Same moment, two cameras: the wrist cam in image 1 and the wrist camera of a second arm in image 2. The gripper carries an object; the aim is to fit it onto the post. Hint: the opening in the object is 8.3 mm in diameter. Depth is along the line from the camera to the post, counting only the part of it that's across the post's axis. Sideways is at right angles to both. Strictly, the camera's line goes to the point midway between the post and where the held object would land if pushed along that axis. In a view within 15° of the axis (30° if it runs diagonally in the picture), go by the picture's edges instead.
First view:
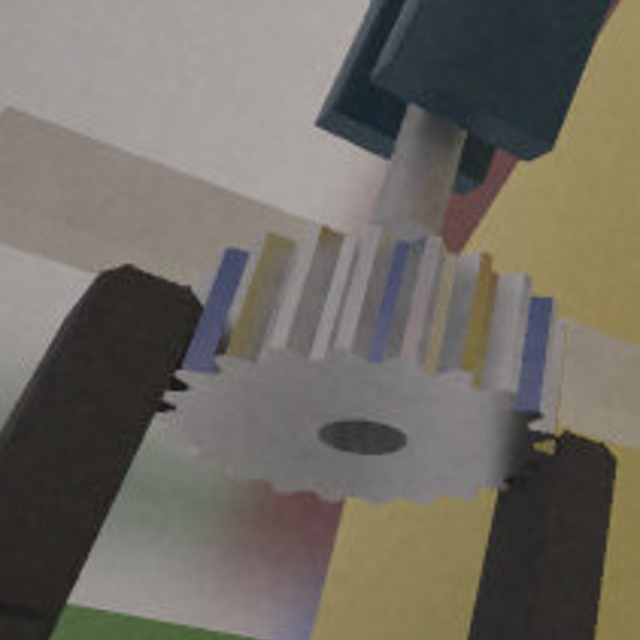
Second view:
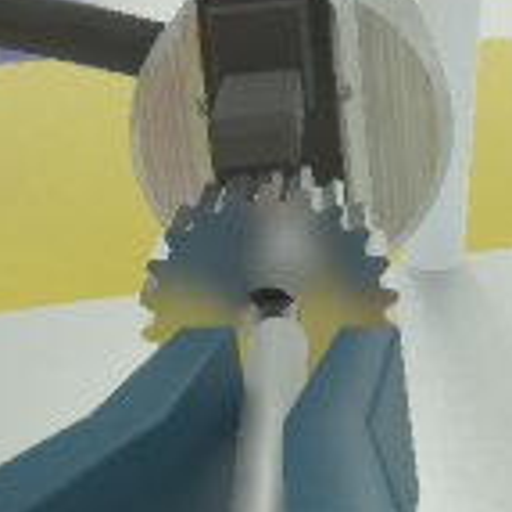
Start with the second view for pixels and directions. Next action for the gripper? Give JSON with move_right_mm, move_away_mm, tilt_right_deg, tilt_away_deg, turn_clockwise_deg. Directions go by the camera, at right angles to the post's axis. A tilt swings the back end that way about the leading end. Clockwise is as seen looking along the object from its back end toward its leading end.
{"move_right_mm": 1.5, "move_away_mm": -1.3, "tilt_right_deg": 0, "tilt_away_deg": -2, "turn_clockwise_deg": 0}
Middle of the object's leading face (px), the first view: (390, 325)
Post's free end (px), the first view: (401, 238)
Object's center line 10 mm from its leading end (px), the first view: (369, 412)
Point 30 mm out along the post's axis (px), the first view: (325, 491)
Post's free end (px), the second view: (278, 344)
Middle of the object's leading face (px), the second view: (269, 315)
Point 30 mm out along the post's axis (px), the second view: (284, 261)
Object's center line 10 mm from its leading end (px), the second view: (272, 291)
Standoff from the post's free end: 1.2 cm
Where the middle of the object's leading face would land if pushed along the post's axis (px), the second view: (265, 352)
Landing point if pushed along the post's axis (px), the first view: (416, 234)
